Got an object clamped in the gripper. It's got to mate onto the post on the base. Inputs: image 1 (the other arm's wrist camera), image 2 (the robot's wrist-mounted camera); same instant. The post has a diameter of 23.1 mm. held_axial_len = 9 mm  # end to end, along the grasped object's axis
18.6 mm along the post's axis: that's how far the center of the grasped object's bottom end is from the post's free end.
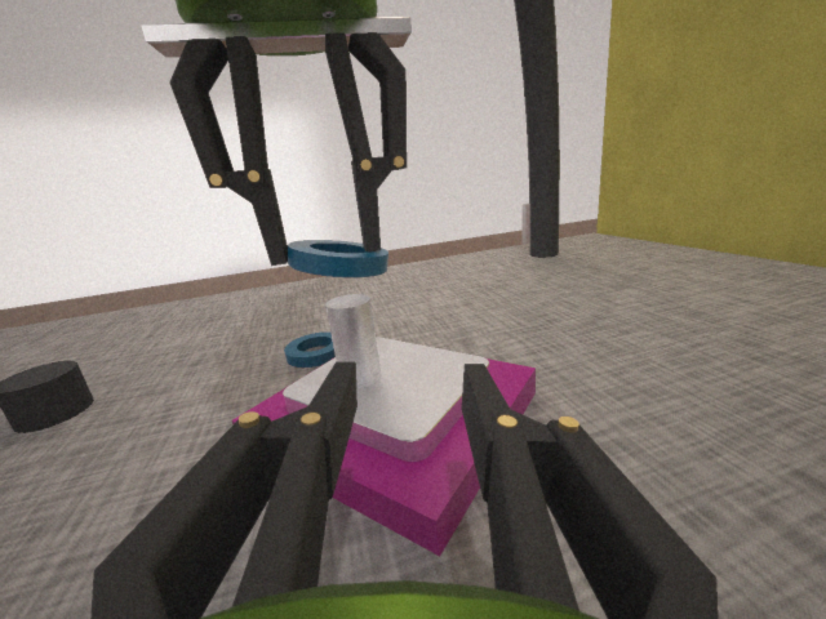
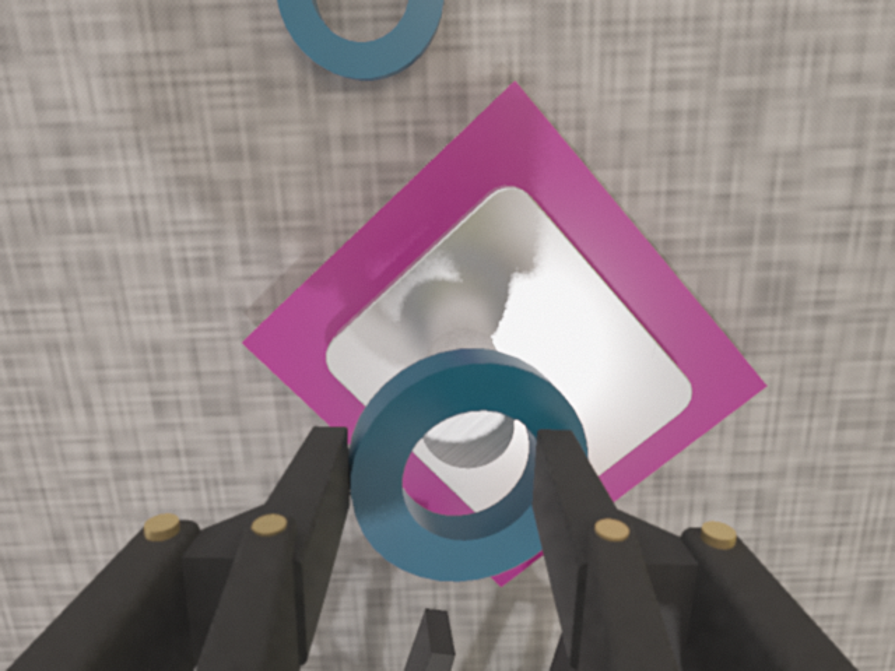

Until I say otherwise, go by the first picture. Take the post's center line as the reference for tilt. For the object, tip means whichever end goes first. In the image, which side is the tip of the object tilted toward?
Left

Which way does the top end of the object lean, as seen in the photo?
Right

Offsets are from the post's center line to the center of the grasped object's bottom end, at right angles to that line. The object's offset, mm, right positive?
-1.6 mm

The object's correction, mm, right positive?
1.6 mm
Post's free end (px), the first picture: [347, 301]
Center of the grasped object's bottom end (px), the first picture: [338, 266]
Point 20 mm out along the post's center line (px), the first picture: [341, 263]
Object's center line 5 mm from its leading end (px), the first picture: [339, 256]
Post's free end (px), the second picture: [467, 426]
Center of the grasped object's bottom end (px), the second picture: [463, 456]
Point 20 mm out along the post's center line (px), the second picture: [470, 466]
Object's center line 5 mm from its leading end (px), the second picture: [469, 467]
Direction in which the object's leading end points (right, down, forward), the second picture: [-0.21, -0.30, 0.93]
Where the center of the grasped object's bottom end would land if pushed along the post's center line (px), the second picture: [461, 419]
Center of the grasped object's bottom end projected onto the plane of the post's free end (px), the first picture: [344, 300]
